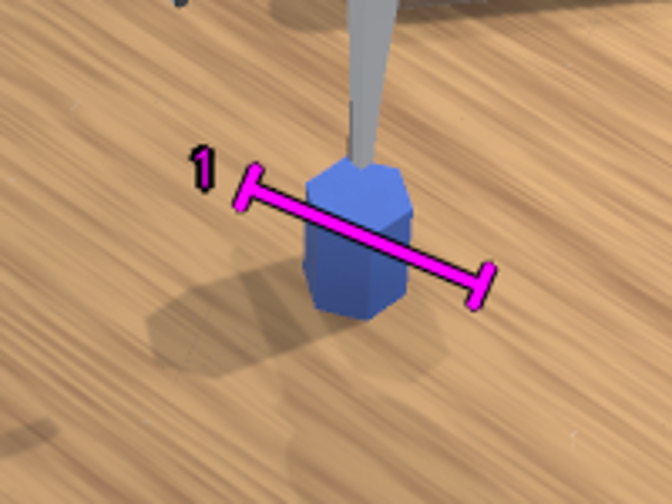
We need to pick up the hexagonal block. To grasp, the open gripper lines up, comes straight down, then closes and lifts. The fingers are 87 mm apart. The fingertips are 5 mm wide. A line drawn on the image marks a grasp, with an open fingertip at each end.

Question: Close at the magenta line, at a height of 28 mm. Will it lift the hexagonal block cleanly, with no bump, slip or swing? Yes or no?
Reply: Yes
